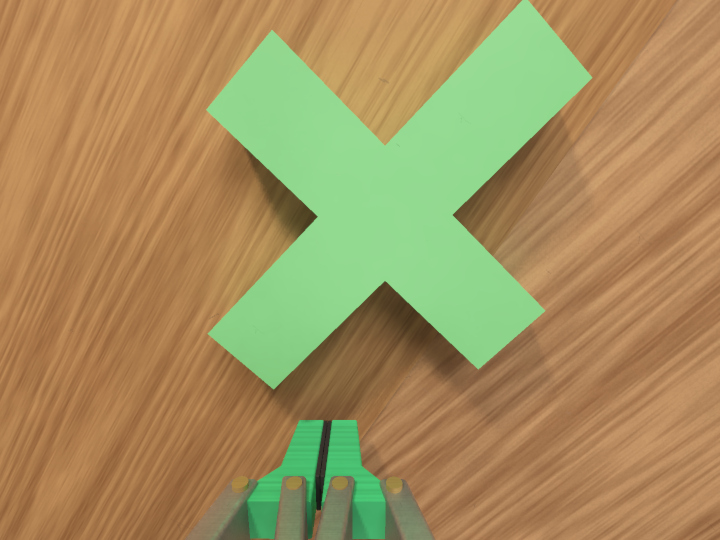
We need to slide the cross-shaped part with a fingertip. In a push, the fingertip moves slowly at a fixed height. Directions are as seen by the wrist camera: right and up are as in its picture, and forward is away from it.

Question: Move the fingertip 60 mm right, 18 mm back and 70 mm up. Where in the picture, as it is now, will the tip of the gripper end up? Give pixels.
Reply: (509, 238)

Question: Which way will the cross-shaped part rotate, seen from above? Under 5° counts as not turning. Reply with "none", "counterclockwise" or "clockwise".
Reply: counterclockwise
